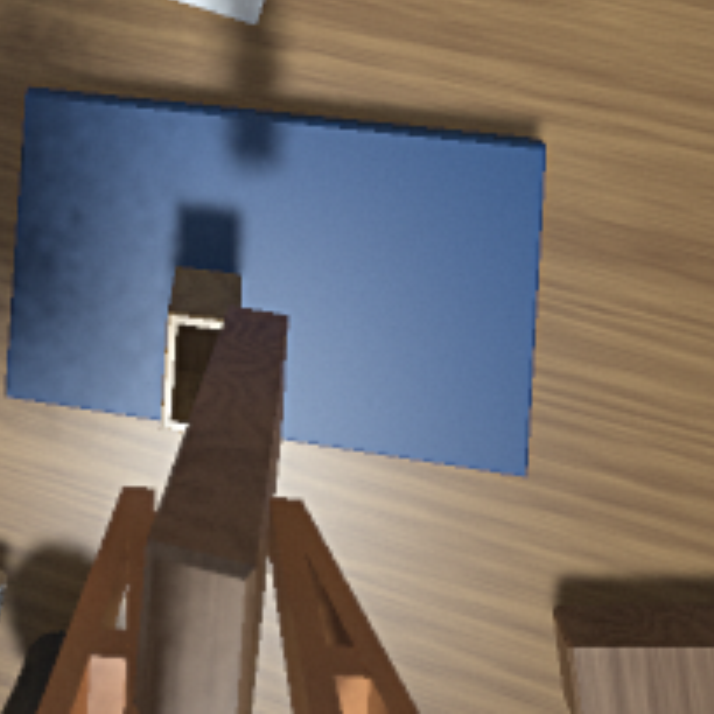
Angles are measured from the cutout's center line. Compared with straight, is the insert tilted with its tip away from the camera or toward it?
It's tilted with its tip away from the camera.
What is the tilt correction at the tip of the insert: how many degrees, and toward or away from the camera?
9° toward the camera
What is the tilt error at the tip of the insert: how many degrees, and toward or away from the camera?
9° away from the camera
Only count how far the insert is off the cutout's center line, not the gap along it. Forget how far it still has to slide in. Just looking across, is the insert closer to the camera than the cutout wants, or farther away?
closer
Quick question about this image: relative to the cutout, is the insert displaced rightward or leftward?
It's displaced rightward.
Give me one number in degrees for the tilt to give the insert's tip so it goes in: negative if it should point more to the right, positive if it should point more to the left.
+6°
